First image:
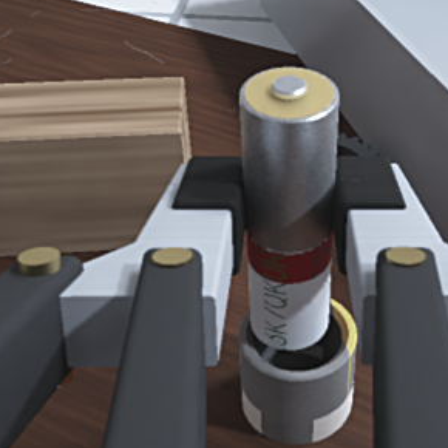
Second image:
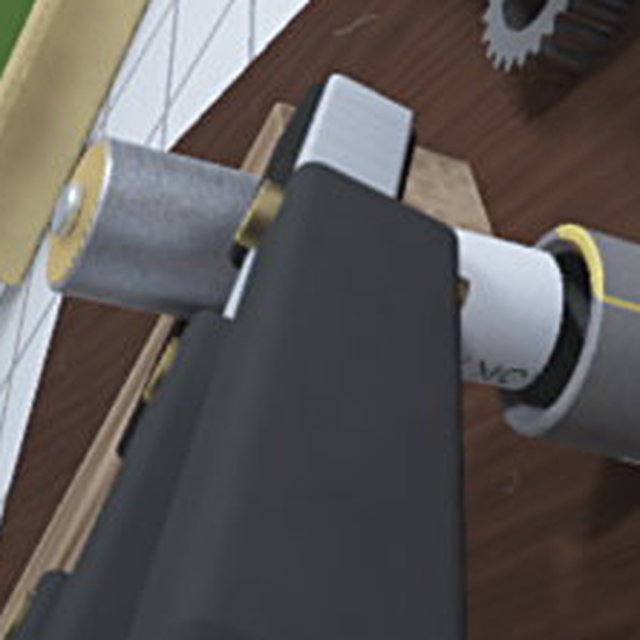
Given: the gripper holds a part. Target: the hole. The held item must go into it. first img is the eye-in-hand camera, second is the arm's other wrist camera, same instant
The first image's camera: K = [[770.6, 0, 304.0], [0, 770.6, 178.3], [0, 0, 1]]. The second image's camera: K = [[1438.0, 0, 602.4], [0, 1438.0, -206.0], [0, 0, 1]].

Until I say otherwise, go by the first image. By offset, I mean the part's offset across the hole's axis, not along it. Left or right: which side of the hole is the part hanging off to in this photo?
left
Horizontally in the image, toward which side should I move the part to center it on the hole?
The right.
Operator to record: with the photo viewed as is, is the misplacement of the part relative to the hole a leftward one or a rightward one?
Leftward
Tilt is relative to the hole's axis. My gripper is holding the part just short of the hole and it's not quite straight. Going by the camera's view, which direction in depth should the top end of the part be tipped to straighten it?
Away from the camera
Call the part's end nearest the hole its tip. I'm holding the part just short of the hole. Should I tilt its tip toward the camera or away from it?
Toward the camera.
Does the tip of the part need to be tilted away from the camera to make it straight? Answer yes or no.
no
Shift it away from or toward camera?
Toward
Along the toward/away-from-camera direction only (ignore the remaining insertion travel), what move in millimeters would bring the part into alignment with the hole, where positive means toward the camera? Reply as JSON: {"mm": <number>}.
{"mm": 2.4}
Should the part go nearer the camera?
Yes
